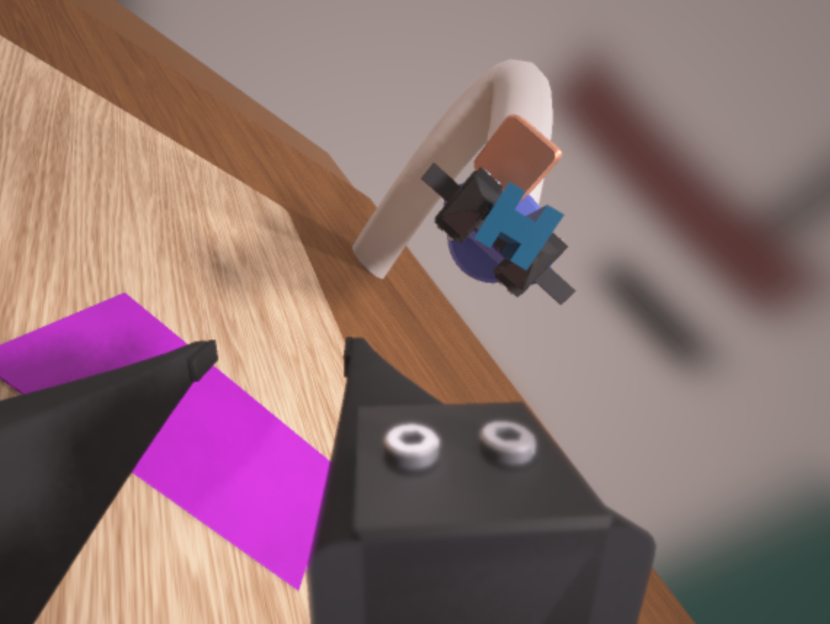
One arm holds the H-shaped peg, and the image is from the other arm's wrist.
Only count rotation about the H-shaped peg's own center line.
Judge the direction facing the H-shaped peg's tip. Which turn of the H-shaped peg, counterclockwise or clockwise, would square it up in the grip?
Clockwise
